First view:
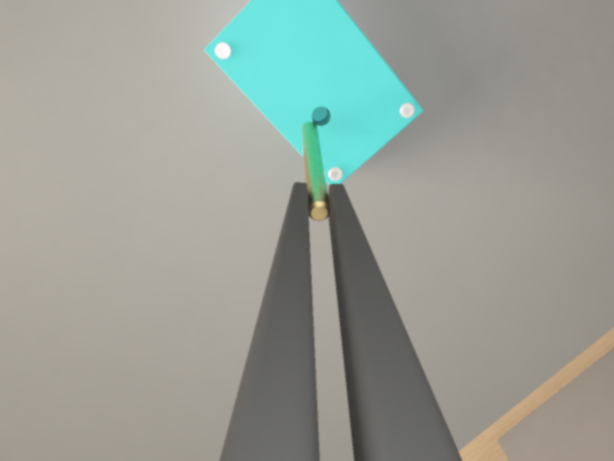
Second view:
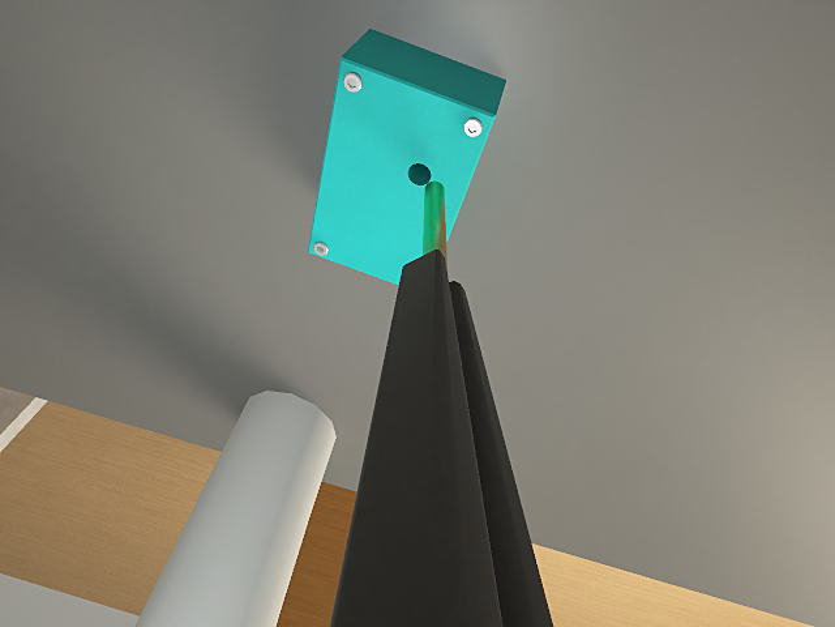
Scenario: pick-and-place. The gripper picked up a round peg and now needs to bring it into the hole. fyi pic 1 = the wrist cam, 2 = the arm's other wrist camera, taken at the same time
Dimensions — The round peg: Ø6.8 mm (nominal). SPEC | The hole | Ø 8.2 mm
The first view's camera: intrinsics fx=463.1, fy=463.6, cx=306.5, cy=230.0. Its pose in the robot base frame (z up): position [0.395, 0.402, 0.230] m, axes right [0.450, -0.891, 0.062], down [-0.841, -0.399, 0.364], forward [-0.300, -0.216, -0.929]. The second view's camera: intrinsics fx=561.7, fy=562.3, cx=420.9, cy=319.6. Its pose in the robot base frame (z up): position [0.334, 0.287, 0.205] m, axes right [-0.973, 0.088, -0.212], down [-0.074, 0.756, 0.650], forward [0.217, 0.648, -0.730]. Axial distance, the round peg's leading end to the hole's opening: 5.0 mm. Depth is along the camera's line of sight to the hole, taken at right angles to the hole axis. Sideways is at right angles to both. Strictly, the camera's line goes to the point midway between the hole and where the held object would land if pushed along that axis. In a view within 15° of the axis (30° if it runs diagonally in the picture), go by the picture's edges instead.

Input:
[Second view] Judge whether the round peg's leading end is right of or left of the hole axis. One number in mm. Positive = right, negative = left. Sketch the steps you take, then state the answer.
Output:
Tip at [434, 189], hole at [419, 174]
Gap along the axis ≈ 5.0 mm
Pushed straight in, it lands at [437, 182]
Its miss has a component of 19.7 px right
Scale that way ≈ 2.93 px/mm
Offset = 19.7 / 2.93 = 6.7 mm
Final answer: 6.7
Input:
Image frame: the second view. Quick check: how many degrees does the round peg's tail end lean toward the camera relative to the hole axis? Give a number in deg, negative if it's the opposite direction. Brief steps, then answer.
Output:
Tip at [434, 189]
30 mm back along its center line: [434, 230]
If it were straight, that would be at [414, 238]
The difference has a component of 13.5 px toward the camera
At about 2.81 px/mm, that's 13.5 / 2.81 = 4.8 mm
Its tail end leans asin(4.8 / 30) = 9° that way, so its tip points away from the camera
Final answer: 9
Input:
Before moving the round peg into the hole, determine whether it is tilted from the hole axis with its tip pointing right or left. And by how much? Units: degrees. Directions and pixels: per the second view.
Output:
Left, 8°
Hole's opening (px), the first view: [321, 116]
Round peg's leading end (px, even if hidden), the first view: [309, 128]
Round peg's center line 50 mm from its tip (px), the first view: [316, 186]
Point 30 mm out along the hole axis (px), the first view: [328, 127]
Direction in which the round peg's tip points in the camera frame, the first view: [-0.04, -0.56, 0.83]
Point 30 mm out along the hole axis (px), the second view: [398, 220]
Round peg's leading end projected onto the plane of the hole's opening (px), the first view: [308, 126]
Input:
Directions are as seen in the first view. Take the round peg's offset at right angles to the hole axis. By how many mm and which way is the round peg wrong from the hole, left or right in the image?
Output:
5.3 mm left
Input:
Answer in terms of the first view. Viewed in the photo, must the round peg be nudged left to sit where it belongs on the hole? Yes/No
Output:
No
